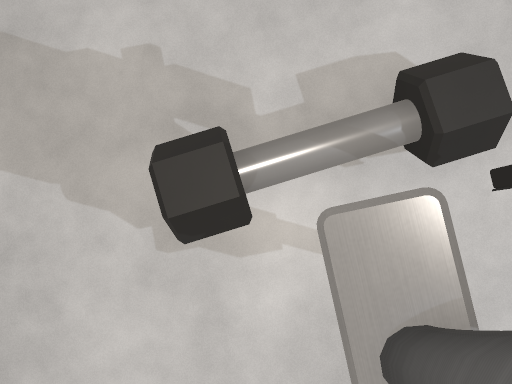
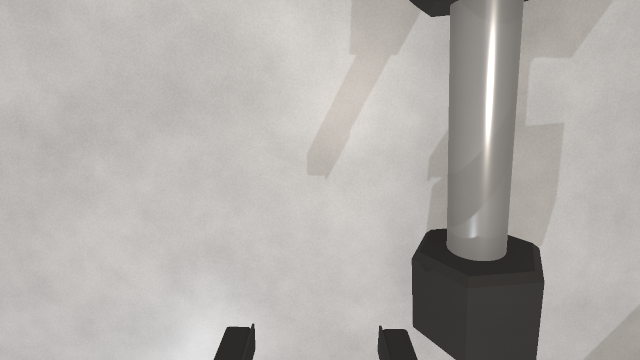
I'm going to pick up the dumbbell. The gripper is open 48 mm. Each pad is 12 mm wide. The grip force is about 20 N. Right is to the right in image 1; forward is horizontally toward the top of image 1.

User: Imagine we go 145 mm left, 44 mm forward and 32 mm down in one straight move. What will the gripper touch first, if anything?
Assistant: The dumbbell
